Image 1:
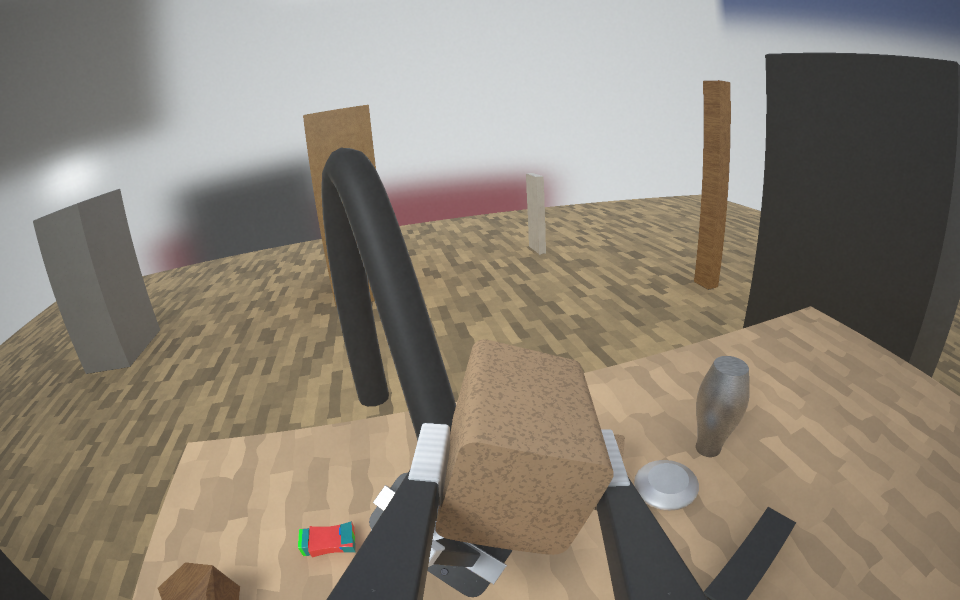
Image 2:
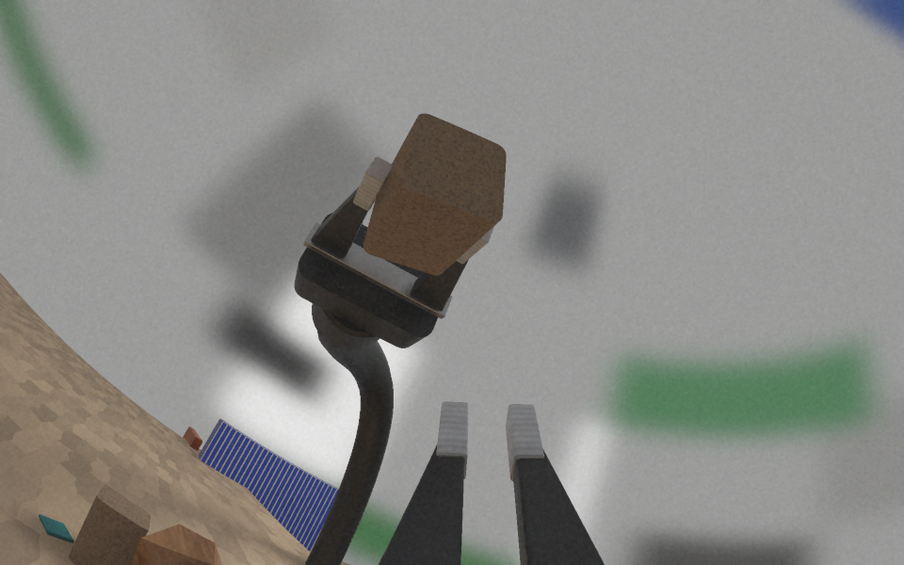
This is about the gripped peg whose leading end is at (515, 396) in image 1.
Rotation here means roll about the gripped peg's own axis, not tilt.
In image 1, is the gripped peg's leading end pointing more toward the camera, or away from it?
Away
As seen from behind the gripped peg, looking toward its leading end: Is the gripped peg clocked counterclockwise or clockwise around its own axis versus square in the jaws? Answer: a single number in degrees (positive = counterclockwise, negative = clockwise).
-12
